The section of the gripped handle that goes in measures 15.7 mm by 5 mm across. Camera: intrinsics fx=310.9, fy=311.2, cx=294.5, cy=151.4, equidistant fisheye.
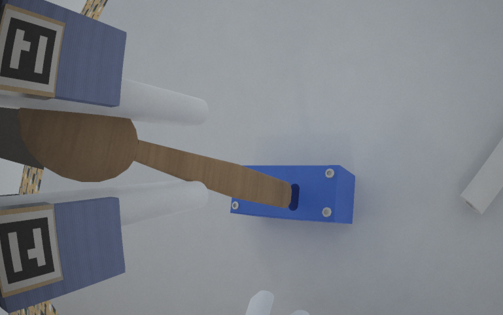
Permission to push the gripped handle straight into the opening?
Yes. It's lined up and straight, so push it straight in.
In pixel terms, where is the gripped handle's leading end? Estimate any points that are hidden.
(289, 195)
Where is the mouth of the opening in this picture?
(293, 197)
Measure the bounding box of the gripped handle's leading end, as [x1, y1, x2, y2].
[286, 188, 291, 203]
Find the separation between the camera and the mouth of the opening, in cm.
19.7 cm
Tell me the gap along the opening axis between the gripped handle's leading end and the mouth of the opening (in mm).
6.9 mm
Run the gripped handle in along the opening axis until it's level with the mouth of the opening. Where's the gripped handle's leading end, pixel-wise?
(293, 197)
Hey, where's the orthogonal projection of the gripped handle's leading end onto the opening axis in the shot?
(289, 195)
